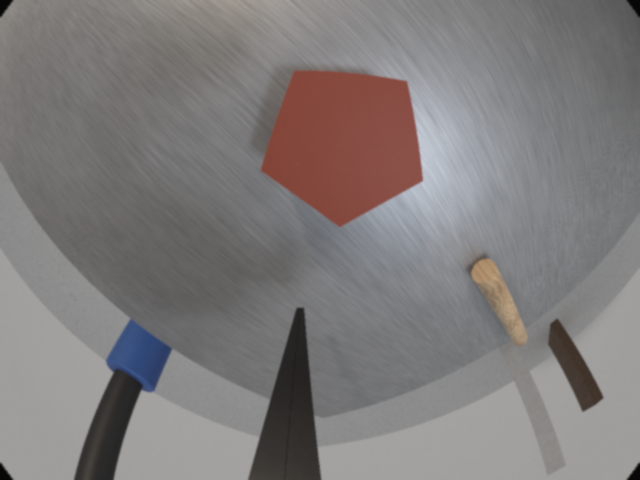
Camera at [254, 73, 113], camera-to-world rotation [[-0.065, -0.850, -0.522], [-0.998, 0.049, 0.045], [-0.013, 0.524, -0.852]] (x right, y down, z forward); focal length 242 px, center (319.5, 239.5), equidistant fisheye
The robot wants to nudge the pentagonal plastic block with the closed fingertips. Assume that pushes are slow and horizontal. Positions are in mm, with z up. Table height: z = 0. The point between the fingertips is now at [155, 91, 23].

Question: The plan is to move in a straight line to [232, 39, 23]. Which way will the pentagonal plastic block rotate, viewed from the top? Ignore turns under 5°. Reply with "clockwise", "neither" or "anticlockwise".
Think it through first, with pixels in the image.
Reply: The push goes from [300, 309] to [412, 164].
In the image, it goes mostly up.
The center of mass is at [343, 141].
The push's line passes right of the center of mass.
Pushing up, right of the center of mass, turns it counterclockwise.
Answer: anticlockwise

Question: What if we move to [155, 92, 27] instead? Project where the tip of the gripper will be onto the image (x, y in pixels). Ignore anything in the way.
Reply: [298, 315]

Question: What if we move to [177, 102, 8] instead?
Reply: [278, 262]

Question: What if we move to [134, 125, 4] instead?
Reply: [258, 310]

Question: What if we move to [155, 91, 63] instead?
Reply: [294, 375]
